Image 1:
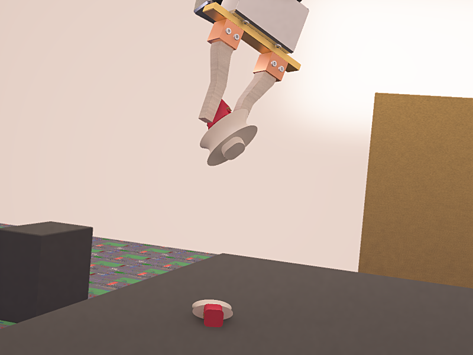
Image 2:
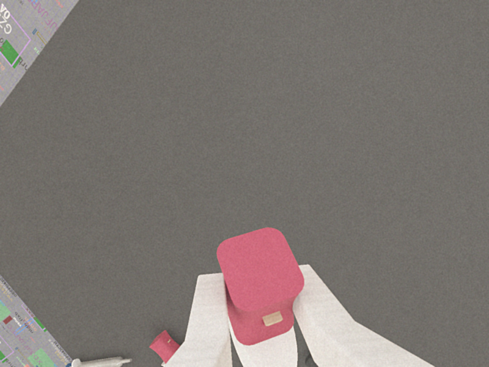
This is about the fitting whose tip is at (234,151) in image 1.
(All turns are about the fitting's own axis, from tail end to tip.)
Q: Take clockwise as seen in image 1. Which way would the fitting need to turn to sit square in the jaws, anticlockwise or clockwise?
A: Anticlockwise
